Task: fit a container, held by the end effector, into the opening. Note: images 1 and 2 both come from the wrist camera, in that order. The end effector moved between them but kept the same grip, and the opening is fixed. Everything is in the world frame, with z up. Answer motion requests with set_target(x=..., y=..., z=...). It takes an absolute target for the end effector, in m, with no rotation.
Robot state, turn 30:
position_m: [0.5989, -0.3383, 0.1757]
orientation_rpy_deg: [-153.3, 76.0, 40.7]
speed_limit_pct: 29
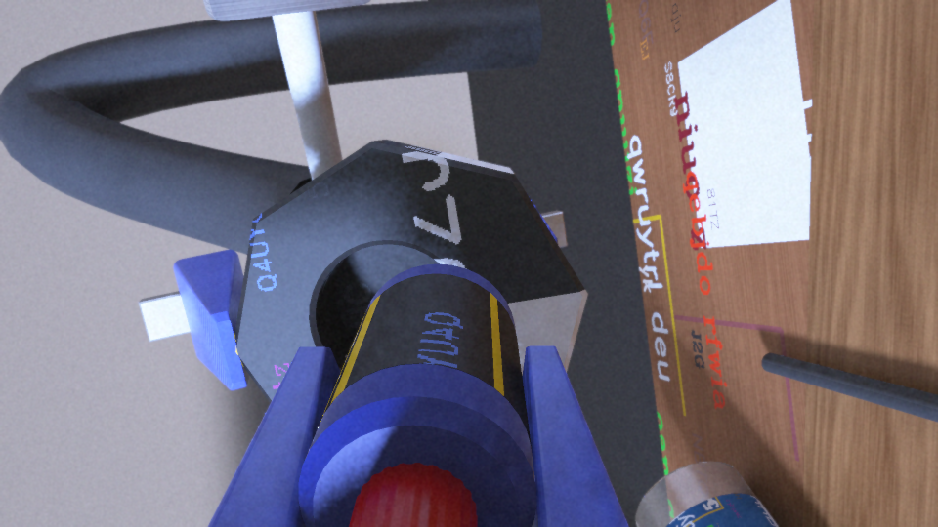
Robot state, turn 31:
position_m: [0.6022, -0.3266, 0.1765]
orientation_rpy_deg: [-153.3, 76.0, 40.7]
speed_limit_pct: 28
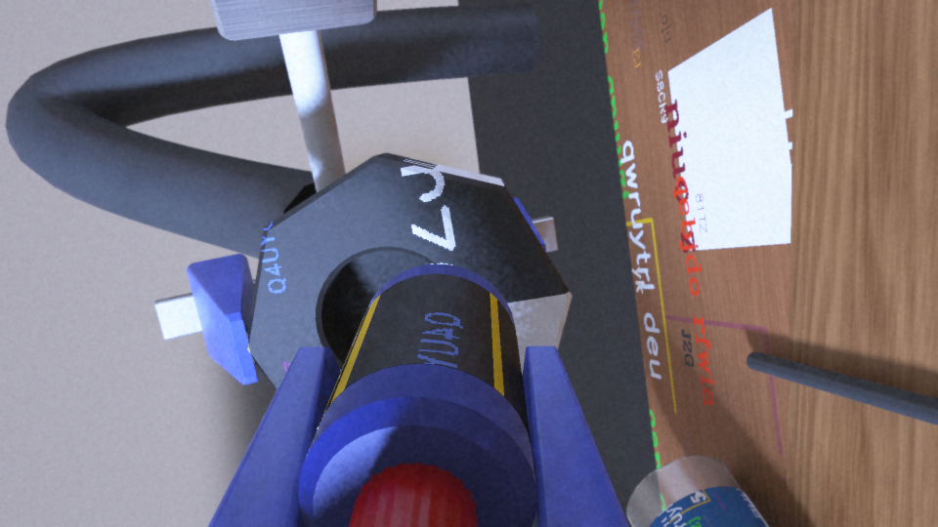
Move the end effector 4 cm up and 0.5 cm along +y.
set_target(x=0.6022, y=-0.3216, z=0.2165)
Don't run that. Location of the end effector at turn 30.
[0.5989, -0.3383, 0.1757]
